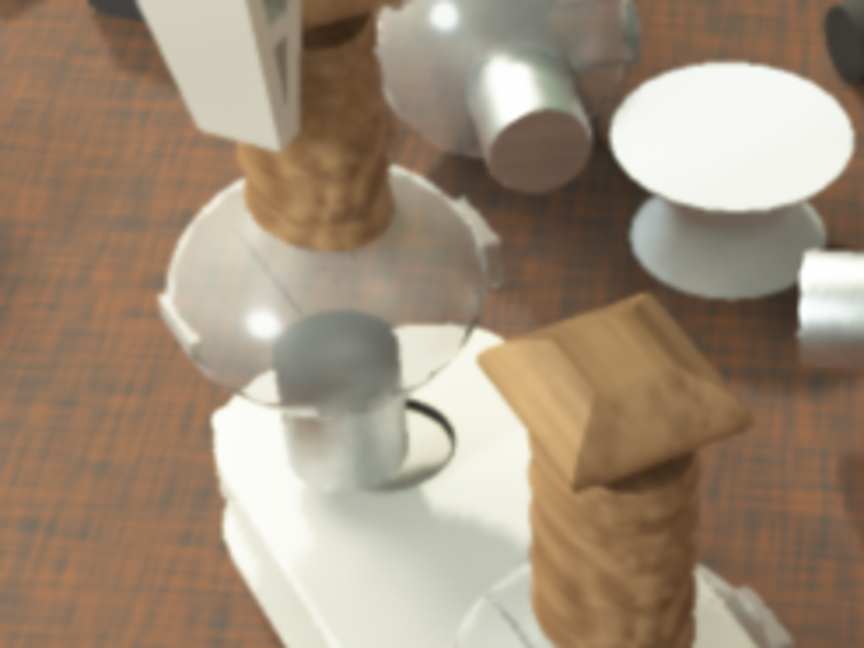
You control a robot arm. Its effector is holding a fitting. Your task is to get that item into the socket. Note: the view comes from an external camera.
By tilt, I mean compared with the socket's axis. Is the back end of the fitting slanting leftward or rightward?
It slants leftward.

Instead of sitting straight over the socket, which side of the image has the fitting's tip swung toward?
Right

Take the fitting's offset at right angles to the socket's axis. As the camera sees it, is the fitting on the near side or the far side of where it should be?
the near side

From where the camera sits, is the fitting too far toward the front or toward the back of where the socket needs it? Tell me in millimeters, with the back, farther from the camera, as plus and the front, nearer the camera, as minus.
-6 mm

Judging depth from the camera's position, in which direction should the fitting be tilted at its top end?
Toward the camera's position
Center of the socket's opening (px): (385, 443)
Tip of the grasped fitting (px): (347, 454)
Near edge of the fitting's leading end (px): (350, 493)
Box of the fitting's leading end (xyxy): [288, 416, 406, 493]
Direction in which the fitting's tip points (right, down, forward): [-0.01, 0.79, 0.62]
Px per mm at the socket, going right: 7.7
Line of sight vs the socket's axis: 47.3 degrees
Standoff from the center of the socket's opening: 4 mm
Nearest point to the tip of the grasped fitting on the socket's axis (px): (383, 420)
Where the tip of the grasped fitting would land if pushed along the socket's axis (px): (349, 476)
